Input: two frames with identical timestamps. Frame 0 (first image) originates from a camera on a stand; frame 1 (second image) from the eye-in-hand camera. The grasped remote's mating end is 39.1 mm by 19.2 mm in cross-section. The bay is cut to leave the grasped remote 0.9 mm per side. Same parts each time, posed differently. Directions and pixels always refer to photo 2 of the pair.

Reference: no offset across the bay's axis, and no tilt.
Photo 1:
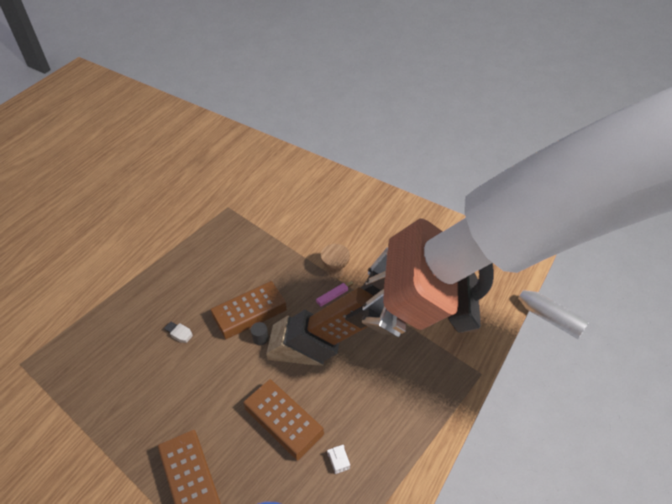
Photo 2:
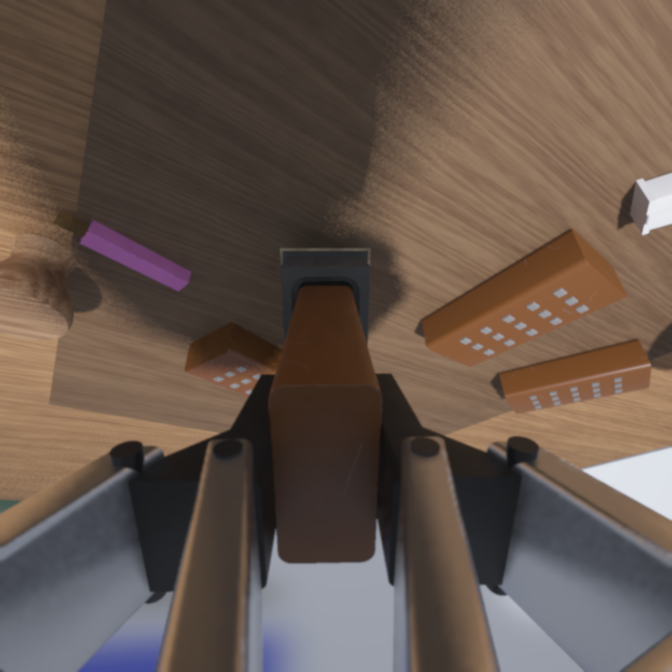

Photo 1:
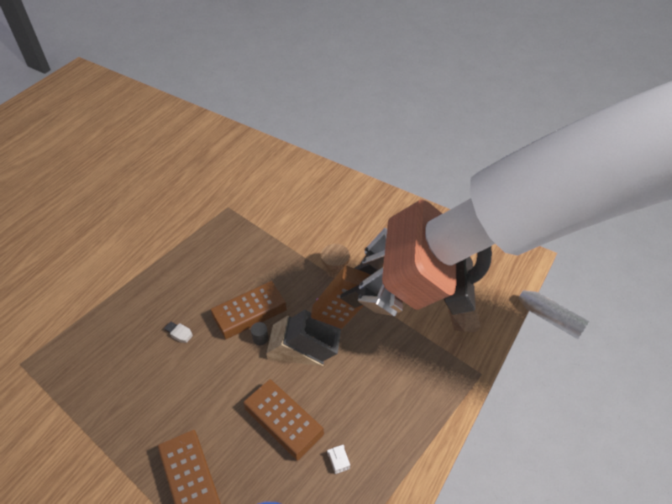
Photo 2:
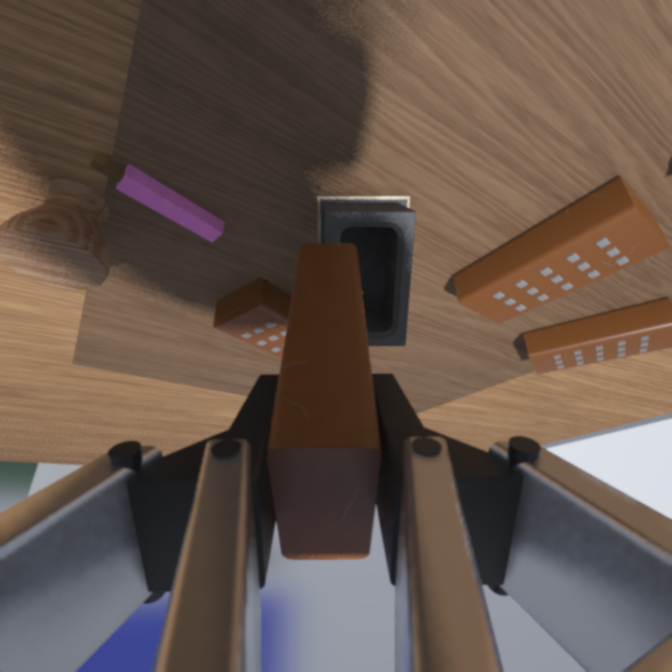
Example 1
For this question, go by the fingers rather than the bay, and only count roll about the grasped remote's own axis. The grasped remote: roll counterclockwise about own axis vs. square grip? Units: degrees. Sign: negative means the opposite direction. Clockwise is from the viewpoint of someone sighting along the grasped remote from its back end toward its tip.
0
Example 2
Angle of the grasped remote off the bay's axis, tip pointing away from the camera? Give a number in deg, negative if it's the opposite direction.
-13
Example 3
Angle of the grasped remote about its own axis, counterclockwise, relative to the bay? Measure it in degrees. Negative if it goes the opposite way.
0
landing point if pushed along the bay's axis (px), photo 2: (328, 287)

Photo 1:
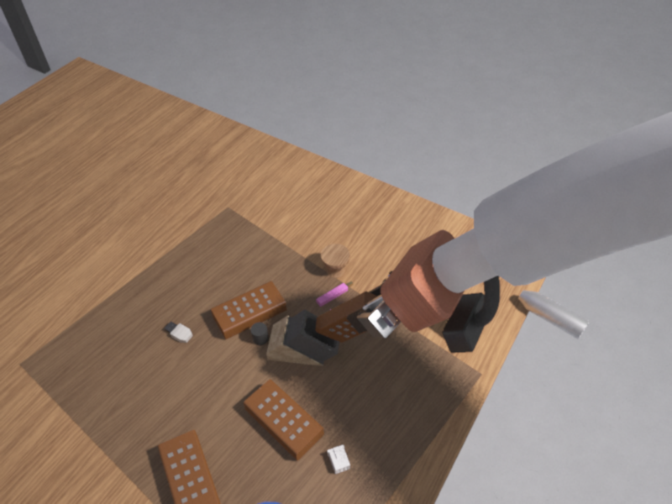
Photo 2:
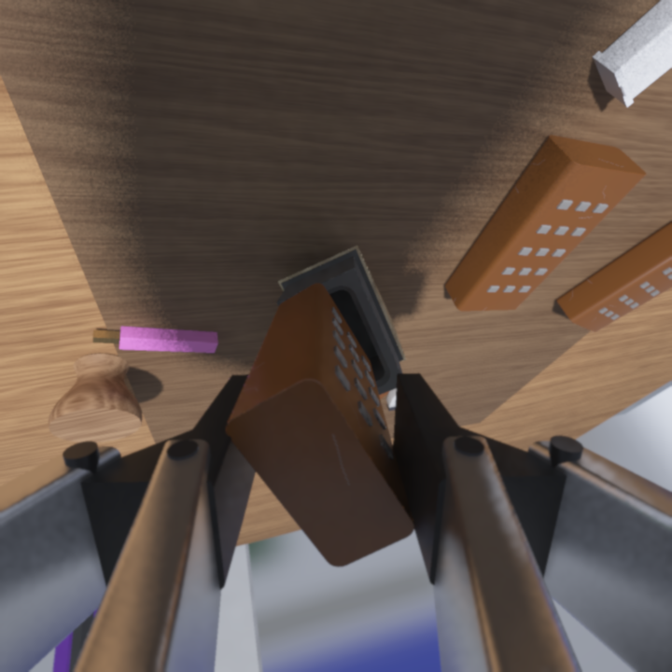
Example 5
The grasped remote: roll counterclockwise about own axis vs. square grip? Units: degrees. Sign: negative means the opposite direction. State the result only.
30
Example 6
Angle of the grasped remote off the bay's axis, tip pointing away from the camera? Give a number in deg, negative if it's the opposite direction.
2
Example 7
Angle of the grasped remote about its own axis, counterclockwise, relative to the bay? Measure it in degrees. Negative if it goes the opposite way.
6
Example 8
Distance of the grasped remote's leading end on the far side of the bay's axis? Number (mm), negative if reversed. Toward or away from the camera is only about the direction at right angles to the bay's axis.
-5
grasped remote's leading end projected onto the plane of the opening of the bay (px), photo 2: (326, 332)

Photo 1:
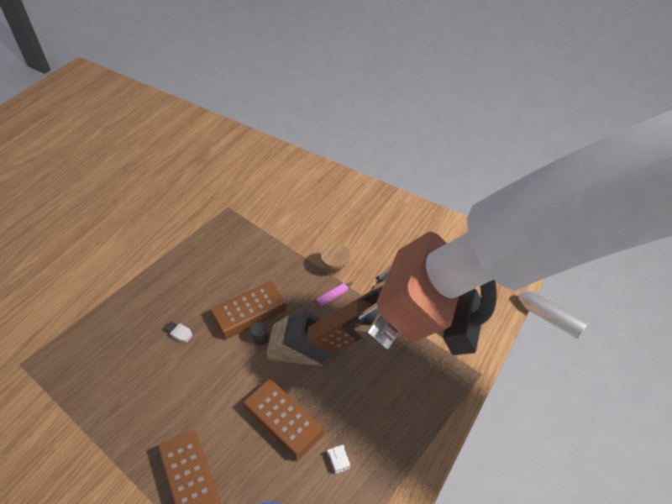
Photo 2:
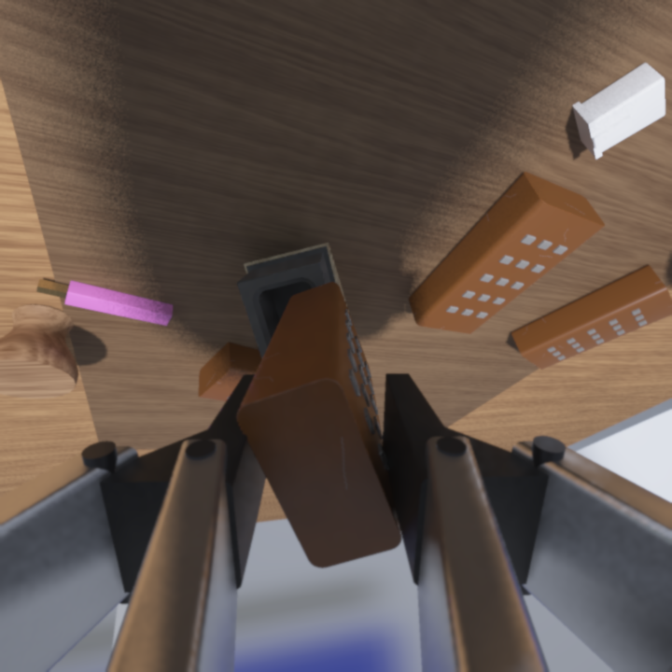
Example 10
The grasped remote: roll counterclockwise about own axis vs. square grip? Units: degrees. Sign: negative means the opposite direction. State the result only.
20
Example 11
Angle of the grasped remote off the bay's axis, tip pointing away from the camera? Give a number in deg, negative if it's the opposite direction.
0
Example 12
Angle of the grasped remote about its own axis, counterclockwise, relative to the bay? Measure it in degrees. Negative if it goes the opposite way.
6
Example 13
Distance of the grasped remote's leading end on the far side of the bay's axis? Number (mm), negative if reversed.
-5
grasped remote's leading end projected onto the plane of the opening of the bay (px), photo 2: (331, 332)
